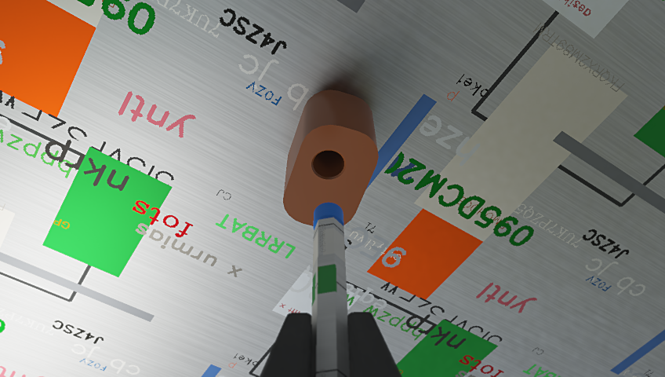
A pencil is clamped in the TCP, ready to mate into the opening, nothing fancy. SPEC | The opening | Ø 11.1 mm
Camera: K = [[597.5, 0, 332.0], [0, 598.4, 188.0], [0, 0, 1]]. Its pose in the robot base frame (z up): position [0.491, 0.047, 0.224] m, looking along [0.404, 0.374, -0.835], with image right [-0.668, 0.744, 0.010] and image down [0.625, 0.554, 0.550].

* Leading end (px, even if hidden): (328, 212)
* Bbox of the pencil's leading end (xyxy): [316, 203, 340, 222]
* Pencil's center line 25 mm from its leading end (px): (329, 264)
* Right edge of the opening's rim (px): (344, 164)
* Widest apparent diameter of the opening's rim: 31 px
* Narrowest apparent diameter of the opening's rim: 27 px
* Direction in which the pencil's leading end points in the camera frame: [-0.01, -0.55, 0.84]
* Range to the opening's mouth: 21.1 cm
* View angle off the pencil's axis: 35 degrees
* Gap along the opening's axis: 28 mm
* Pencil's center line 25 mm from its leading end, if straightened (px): (328, 265)
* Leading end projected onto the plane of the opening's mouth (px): (328, 166)

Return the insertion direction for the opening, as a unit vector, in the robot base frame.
[0.00, 0.00, -1.00]

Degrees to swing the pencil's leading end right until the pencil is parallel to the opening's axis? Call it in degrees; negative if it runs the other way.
0

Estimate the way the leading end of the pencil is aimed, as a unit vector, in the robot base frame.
[0.01, 0.00, -1.00]
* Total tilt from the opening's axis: 0 degrees
